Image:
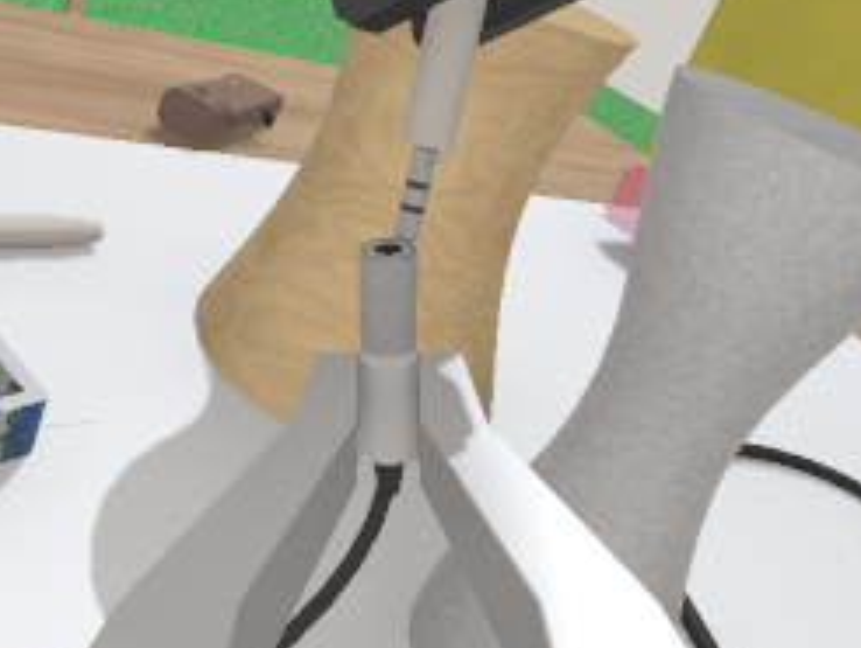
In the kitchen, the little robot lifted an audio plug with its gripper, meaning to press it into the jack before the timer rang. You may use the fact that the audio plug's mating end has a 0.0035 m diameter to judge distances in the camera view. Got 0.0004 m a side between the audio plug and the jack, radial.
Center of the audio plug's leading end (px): (405, 239)
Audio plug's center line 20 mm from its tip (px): (435, 105)
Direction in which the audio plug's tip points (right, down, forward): [-0.22, 0.97, 0.06]
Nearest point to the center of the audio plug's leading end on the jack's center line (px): (388, 245)
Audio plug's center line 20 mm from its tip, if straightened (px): (406, 106)
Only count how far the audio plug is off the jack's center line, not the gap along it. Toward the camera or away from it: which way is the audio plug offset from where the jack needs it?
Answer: Away
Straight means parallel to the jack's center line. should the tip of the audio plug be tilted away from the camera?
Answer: yes
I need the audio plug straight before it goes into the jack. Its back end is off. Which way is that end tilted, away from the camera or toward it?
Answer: Away from the camera.
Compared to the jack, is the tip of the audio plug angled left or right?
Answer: Left.
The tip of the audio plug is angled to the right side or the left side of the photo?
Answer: It is angled to the left side.
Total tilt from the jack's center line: 18°
